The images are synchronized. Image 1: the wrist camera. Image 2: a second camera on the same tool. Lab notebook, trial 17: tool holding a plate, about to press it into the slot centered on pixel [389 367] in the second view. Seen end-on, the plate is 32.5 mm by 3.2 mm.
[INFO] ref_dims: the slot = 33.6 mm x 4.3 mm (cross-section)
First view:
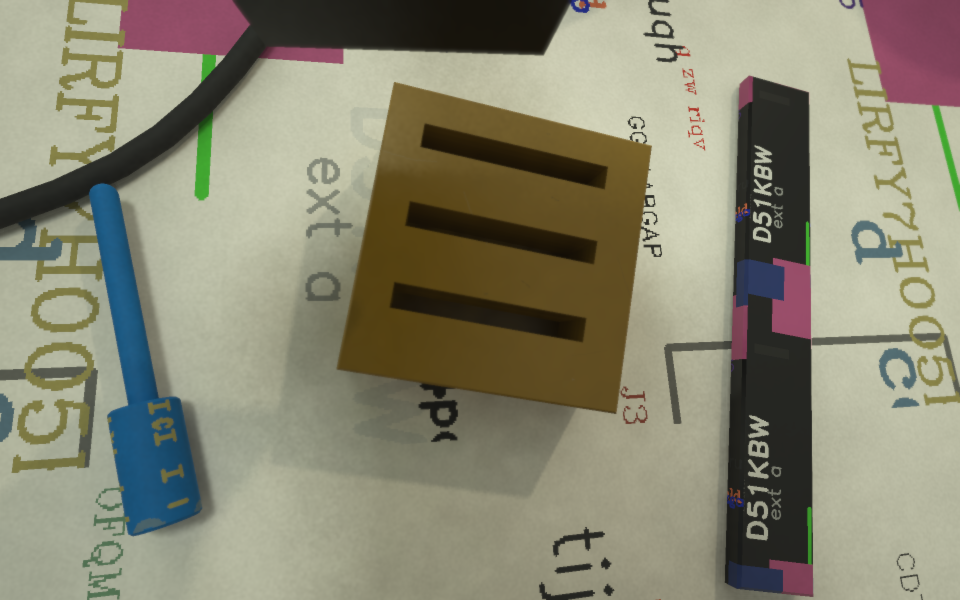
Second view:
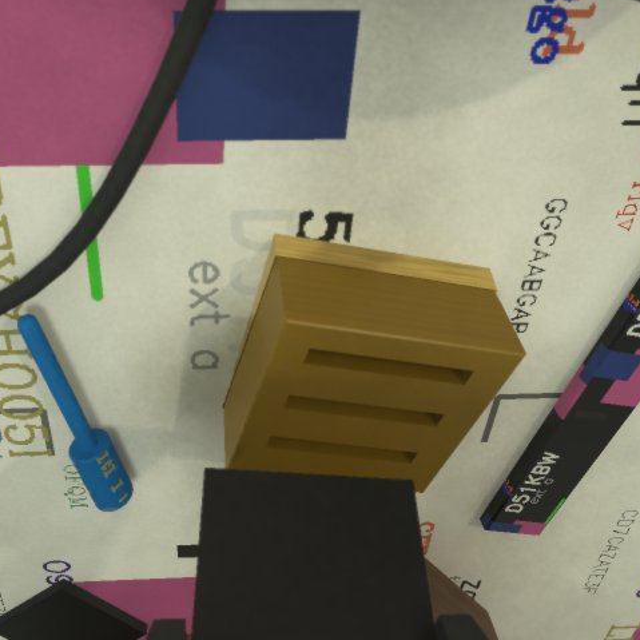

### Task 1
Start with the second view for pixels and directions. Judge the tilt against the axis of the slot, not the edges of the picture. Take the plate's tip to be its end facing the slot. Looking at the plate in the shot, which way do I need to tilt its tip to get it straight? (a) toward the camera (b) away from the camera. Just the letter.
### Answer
b
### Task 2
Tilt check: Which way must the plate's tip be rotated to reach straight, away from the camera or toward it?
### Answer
The tip must be rotated 7° away from the camera.
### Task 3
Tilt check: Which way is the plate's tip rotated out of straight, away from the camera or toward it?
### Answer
The tip is rotated 7° toward the camera.
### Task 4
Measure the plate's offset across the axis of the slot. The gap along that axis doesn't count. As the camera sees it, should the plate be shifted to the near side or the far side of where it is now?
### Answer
the far side
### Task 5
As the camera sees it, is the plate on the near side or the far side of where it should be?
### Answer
the near side
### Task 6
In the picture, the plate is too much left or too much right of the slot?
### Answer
Too much left
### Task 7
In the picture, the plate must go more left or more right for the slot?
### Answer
More right
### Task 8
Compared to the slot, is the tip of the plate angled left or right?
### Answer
Right.
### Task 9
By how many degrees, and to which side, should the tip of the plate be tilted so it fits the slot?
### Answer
6° to the left
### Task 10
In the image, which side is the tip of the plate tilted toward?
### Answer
Right
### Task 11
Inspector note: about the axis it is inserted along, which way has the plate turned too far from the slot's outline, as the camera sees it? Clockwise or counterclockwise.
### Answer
counterclockwise
